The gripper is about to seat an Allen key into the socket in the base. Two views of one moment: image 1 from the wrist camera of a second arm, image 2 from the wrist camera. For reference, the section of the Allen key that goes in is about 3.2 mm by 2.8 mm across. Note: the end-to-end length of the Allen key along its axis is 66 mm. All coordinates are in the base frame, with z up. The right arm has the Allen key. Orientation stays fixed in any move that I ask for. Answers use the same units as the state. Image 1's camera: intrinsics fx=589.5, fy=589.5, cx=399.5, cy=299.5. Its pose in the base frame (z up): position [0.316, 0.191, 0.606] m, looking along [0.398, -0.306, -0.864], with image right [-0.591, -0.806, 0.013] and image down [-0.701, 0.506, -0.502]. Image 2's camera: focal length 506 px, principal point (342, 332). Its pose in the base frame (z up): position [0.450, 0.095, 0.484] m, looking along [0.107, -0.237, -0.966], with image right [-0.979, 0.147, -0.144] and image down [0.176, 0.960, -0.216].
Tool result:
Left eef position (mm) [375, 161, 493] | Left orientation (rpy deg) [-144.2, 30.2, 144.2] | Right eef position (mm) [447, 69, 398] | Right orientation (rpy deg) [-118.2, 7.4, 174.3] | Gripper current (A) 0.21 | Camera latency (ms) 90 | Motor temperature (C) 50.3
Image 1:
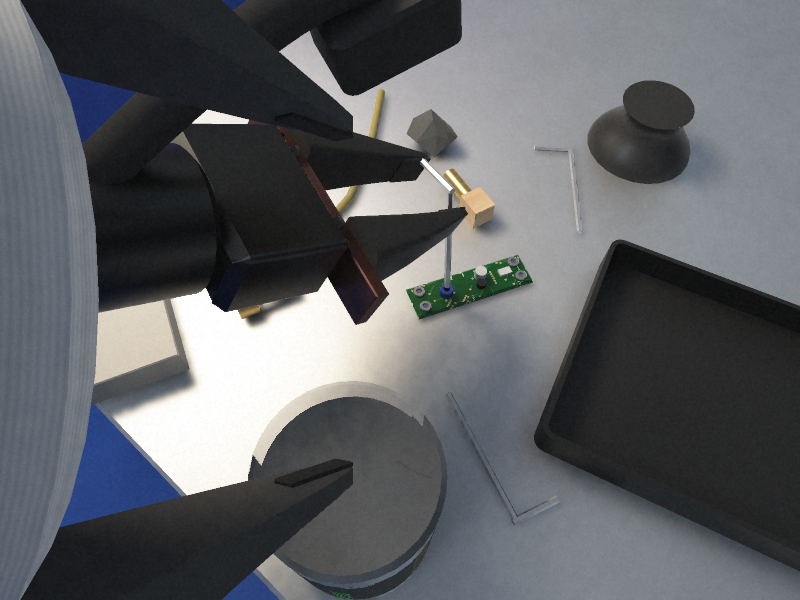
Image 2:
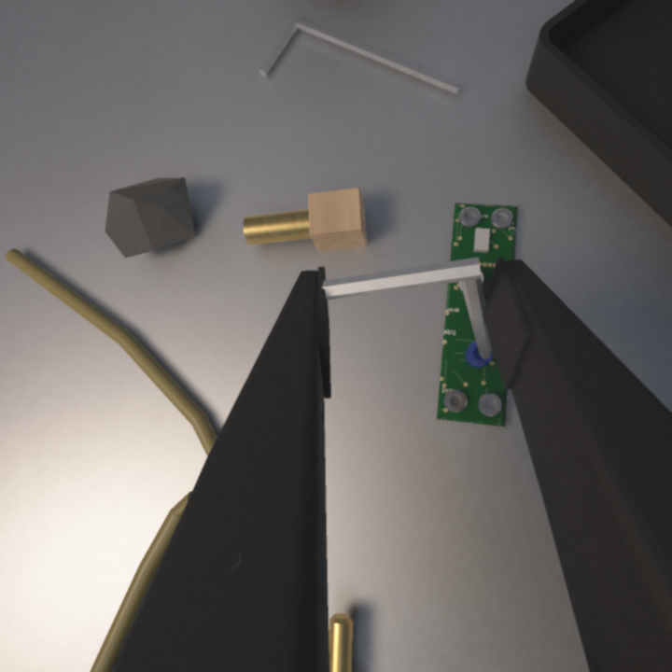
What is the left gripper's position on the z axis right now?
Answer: 493 mm

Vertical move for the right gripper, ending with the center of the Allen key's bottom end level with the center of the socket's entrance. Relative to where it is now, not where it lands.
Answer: [0, 0, -5]
